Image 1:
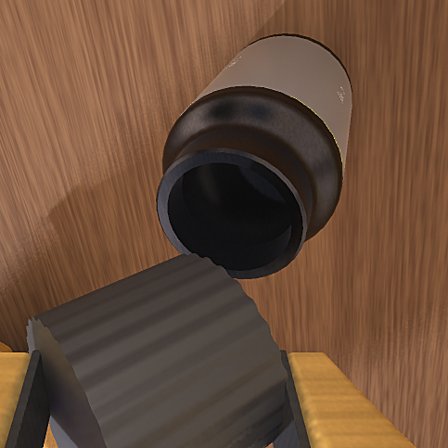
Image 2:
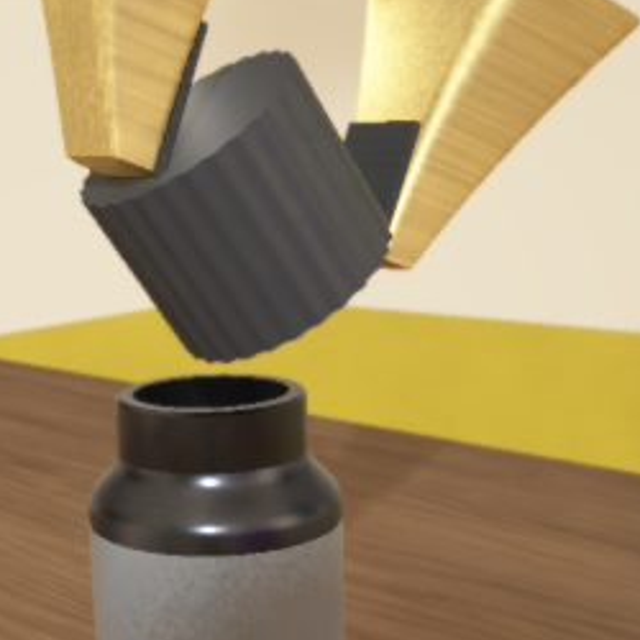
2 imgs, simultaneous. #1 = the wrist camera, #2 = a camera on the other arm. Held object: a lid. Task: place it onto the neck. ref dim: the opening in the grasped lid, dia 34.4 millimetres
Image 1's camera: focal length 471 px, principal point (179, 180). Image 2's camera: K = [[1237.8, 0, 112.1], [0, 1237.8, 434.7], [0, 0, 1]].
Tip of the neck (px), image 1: (226, 219)
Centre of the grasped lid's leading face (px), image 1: (217, 345)
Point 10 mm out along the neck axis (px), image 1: (213, 246)
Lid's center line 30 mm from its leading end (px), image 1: (77, 424)
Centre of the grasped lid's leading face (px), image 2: (284, 284)
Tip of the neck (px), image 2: (210, 391)
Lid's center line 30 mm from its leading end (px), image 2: (188, 134)
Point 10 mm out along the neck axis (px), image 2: (208, 335)
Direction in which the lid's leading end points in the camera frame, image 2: [0.55, 0.71, 0.43]
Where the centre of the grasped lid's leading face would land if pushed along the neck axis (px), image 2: (286, 402)
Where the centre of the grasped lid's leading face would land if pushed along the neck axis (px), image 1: (240, 281)

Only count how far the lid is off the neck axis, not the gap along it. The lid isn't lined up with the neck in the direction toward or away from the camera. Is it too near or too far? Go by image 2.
Too near

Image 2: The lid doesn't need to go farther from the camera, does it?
Yes, it does.

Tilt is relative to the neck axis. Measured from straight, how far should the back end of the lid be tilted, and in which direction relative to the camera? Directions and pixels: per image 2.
20°, away from the camera

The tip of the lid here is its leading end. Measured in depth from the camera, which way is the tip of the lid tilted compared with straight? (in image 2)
Away from the camera

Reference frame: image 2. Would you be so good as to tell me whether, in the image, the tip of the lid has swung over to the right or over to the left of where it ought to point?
It has swung 29° over to the right.
